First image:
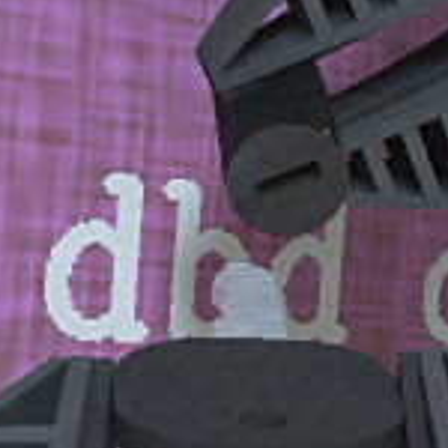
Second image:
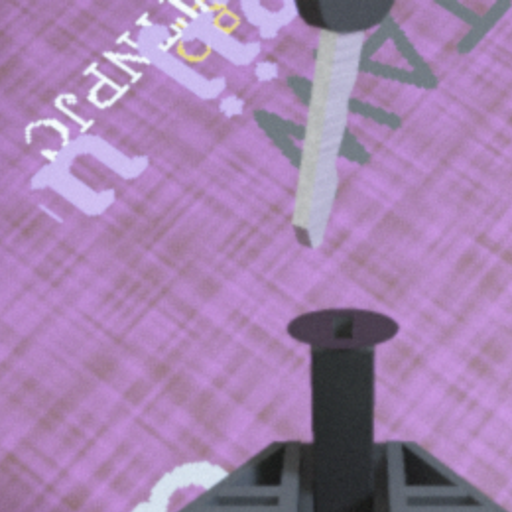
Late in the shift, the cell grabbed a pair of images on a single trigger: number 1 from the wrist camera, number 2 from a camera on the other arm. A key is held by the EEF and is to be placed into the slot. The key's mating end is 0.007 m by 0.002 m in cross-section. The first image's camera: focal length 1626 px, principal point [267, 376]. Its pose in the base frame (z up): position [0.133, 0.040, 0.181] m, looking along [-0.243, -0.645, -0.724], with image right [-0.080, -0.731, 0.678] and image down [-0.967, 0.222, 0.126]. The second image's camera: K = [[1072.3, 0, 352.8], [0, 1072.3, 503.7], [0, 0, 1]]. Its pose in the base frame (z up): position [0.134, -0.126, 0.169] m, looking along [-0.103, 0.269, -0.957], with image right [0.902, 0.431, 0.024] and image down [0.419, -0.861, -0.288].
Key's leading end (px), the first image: [237, 271]
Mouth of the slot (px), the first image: [287, 181]
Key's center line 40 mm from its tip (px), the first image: [259, 424]
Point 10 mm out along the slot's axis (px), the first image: [296, 224]
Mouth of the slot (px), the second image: [342, 327]
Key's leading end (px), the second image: [309, 244]
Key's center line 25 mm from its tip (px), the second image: [345, 17]
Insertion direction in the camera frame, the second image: [0.00, 0.87, 0.50]
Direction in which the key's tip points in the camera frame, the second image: [-0.17, 0.82, 0.54]
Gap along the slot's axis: 7 mm
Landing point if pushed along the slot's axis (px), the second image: [311, 304]
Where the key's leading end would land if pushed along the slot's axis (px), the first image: [233, 238]
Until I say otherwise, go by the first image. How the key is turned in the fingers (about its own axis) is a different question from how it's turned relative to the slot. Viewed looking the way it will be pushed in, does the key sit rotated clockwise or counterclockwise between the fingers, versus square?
clockwise
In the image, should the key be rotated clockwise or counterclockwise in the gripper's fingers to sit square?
counterclockwise
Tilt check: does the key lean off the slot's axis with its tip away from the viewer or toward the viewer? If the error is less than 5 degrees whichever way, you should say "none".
Away
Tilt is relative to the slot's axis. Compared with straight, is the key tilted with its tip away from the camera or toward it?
It's tilted with its tip away from the camera.
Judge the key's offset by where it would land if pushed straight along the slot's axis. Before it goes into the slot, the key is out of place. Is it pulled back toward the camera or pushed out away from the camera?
Pushed out
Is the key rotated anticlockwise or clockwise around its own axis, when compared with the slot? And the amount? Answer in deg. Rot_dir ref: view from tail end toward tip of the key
Clockwise, 25 degrees
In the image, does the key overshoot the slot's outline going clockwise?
Yes.
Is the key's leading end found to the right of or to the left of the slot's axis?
Left
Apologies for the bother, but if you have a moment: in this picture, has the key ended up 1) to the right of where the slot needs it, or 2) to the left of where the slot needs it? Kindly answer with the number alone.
2
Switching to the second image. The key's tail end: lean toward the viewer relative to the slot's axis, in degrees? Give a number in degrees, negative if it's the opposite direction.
+4
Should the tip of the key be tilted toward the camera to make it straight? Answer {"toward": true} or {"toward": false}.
{"toward": true}
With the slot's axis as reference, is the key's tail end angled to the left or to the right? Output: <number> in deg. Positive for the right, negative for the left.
+10
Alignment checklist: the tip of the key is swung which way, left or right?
left
